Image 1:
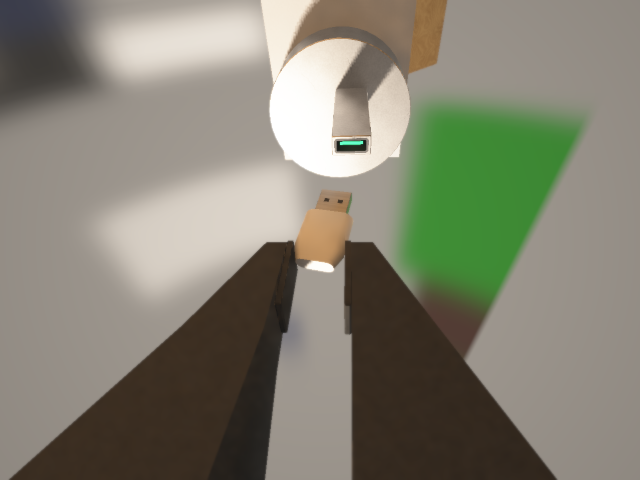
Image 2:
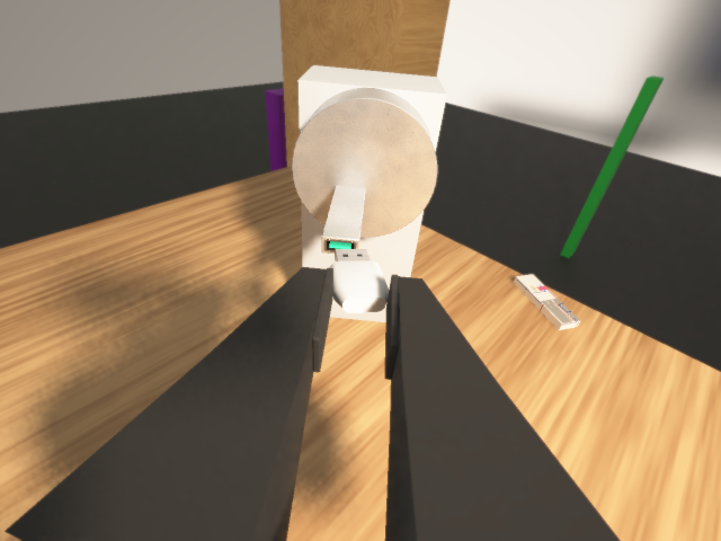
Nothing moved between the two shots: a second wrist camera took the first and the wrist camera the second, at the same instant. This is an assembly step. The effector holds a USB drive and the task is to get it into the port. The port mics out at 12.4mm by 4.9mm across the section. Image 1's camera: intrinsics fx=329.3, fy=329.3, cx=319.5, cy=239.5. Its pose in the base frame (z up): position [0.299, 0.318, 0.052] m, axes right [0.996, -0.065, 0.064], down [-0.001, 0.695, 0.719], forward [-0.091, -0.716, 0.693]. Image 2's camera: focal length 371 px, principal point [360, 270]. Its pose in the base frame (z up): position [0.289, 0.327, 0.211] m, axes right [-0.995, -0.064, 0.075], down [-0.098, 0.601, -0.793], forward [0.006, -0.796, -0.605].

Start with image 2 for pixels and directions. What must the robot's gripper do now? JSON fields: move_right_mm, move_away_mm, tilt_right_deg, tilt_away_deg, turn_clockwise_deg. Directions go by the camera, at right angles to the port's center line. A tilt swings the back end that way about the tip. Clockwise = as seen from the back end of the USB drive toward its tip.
{"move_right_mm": -4.7, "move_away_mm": 10.8, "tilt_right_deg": -11, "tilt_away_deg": 9, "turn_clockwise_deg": 0}

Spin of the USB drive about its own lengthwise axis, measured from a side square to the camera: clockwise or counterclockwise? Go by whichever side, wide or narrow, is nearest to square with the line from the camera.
clockwise
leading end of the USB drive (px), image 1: [337, 194]
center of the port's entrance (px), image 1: [351, 145]
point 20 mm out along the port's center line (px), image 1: [351, 172]
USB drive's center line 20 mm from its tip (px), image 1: [324, 233]
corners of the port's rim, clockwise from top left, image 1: [336, 140], [366, 140], [366, 150], [336, 151]
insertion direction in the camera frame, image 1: [0.07, -0.70, 0.72]
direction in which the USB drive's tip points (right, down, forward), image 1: [0.25, -0.78, 0.58]
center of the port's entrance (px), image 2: [340, 246]
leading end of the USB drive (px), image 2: [350, 253]
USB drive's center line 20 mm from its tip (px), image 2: [357, 280]
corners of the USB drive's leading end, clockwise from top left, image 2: [334, 248], [366, 248], [365, 259], [334, 259]
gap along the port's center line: 2.0 cm
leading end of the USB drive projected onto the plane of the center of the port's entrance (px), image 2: [354, 227]
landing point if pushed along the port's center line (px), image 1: [338, 167]
